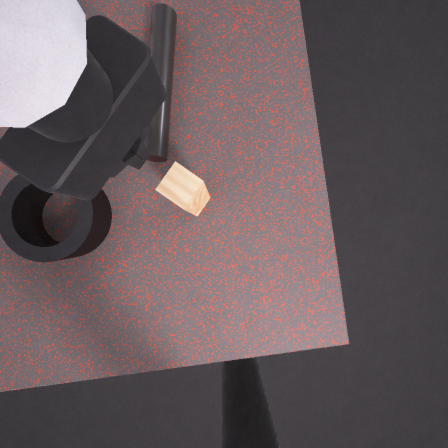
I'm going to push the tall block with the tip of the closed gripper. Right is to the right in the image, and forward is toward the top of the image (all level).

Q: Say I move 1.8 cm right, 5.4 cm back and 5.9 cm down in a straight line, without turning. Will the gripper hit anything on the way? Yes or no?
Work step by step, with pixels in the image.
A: Path of the gripper's tip: (135, 154) to (168, 217)
Height above the table: 10.8 cm to 4.9 cm
After 4.2 cm, a finger hits the tall block at (162, 180).
Answer: Yes
